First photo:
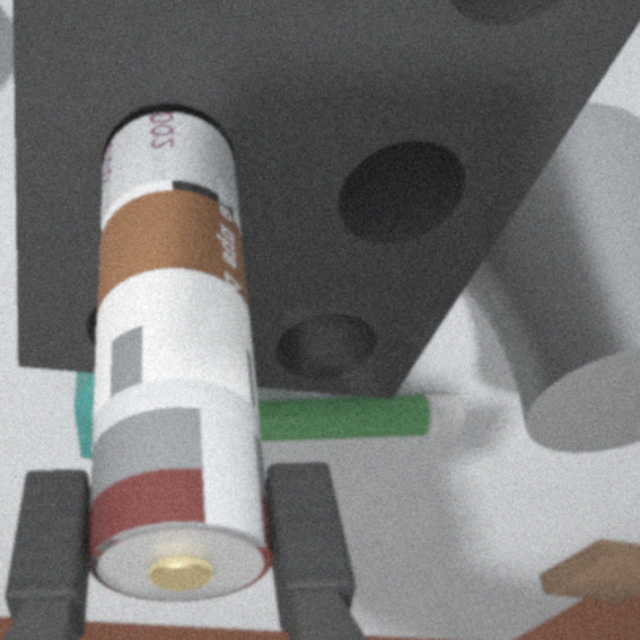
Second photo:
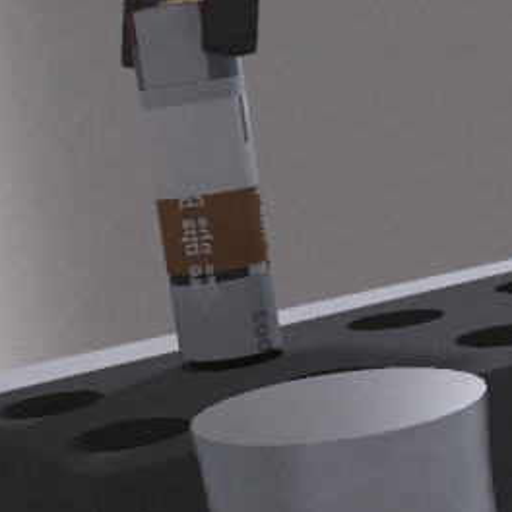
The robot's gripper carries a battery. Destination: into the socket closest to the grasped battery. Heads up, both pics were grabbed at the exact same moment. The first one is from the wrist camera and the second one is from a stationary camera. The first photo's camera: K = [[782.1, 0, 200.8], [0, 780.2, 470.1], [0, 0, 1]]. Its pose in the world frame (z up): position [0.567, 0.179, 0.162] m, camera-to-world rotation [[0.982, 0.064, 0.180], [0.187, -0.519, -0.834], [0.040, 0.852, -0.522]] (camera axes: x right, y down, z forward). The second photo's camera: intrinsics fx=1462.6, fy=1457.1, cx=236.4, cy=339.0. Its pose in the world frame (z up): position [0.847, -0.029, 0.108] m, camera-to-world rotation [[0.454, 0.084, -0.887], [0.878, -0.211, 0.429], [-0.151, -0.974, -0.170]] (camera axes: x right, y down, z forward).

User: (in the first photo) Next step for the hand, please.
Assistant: It's lined up and straight, so slide it straight in.
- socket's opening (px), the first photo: (168, 164)
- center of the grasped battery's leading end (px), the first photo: (169, 170)
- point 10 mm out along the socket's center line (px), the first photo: (170, 205)
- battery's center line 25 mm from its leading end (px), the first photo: (172, 283)
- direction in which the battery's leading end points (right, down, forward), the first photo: [-0.04, -0.85, 0.53]
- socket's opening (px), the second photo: (232, 359)
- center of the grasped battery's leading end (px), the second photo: (231, 350)
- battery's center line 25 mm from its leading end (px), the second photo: (213, 230)
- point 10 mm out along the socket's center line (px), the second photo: (224, 312)
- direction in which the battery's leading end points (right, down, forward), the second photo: [0.15, 0.98, 0.17]
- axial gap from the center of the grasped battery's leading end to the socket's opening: 1.8 mm
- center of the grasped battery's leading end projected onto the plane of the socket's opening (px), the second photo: (232, 359)
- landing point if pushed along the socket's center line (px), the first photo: (168, 163)
